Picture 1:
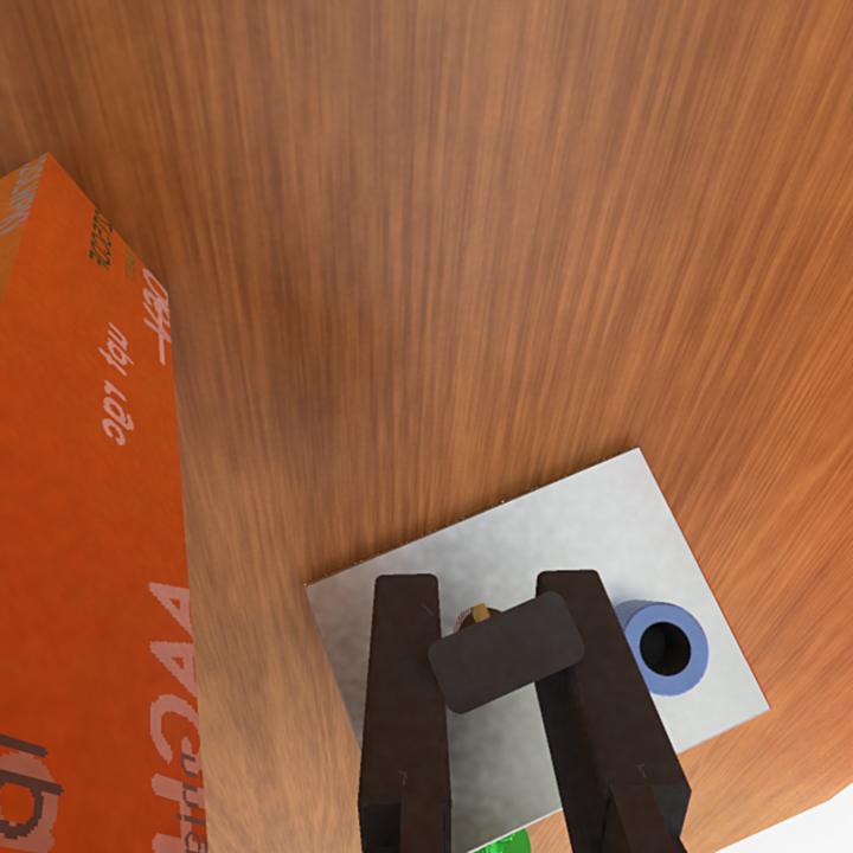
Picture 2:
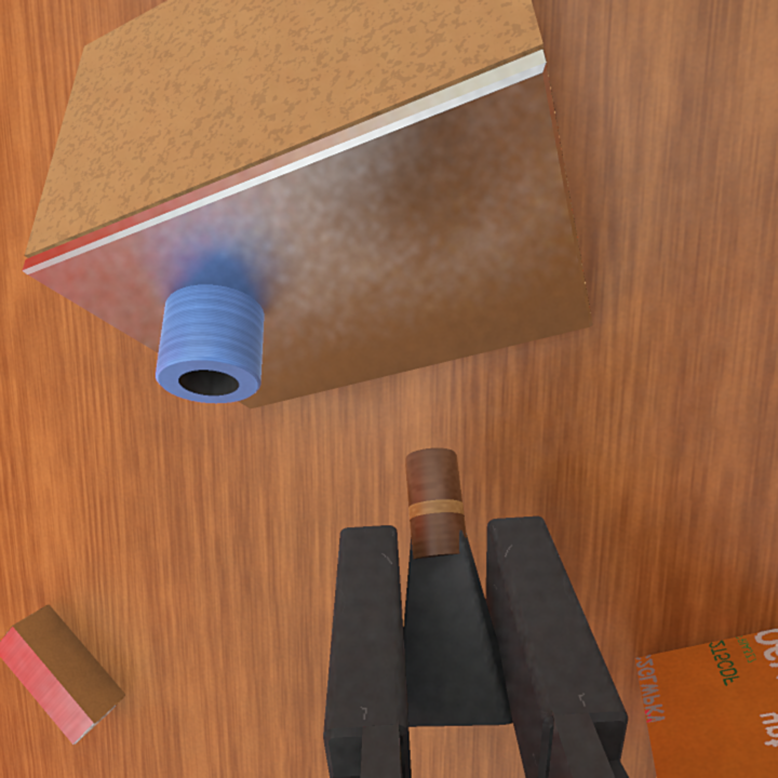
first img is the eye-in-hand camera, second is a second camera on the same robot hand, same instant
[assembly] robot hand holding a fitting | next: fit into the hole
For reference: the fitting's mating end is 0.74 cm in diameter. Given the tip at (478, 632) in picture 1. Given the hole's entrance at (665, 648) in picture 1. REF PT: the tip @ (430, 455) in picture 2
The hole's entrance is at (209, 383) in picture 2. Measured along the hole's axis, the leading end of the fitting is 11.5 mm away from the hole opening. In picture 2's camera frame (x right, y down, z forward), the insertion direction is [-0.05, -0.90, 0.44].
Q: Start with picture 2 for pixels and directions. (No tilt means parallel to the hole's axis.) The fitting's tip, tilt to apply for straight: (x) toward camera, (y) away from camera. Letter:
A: y
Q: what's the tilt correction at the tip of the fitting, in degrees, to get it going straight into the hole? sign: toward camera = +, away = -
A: -1.6°
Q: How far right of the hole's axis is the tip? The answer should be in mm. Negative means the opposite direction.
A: 31
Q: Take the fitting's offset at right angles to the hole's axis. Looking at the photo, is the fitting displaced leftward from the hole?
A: No
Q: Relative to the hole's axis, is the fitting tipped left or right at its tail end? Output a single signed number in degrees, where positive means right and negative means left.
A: 0.8
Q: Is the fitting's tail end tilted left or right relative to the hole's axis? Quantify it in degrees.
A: right, 0.8 degrees
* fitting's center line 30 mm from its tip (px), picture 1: (503, 649)
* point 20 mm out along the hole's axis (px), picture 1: (724, 665)
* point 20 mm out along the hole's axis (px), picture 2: (195, 523)
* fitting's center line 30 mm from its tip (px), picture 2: (454, 697)
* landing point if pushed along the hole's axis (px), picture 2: (424, 383)
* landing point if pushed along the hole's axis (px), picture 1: (472, 626)
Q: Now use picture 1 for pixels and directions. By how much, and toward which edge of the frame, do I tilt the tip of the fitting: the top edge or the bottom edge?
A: 1.7° toward the top edge
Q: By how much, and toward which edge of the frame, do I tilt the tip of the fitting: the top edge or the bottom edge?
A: 1.7° toward the top edge
